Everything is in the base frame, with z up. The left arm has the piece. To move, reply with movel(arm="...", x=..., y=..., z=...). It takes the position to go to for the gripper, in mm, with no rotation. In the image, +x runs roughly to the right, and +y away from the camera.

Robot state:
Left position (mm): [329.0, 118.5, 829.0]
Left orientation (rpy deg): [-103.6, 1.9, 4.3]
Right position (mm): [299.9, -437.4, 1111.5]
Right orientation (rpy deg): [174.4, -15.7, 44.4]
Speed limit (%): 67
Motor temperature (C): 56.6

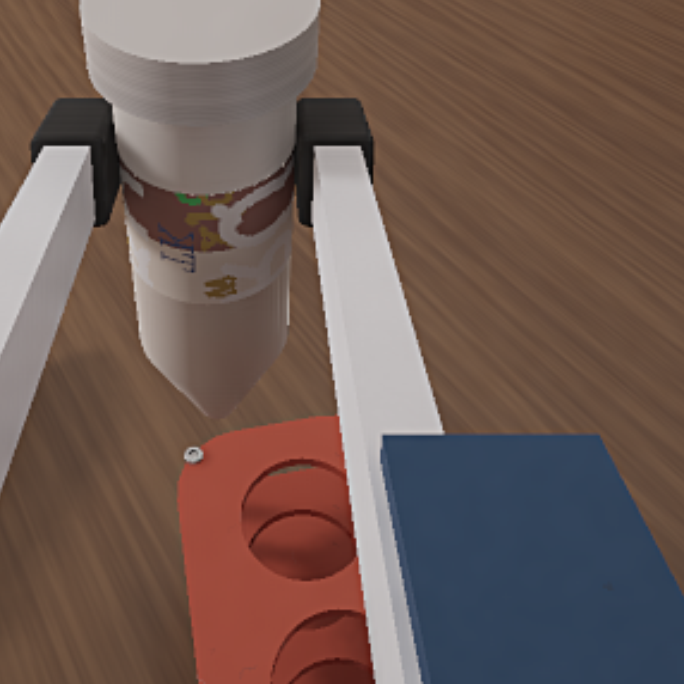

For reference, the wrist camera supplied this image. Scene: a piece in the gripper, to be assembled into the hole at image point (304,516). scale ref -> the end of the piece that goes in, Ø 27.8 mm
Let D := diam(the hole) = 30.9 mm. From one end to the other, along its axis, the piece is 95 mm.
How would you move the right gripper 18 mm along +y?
movel(arm="right", x=299.9, y=-419.4, z=1111.5)
